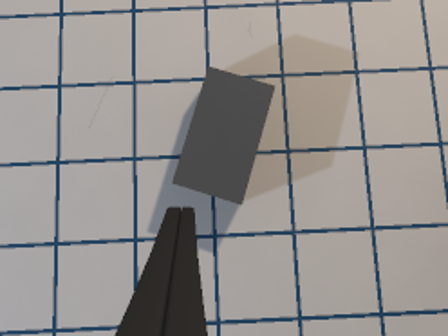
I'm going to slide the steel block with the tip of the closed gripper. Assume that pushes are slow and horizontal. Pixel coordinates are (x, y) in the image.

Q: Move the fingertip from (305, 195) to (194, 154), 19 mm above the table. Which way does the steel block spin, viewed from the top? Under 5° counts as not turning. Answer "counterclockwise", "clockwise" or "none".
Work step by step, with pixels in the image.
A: In the image, it goes mostly left.
The center of mass is at (224, 135).
The push's line passes below the center of mass.
Pushing left, below the center of mass, turns it clockwise.
Answer: clockwise
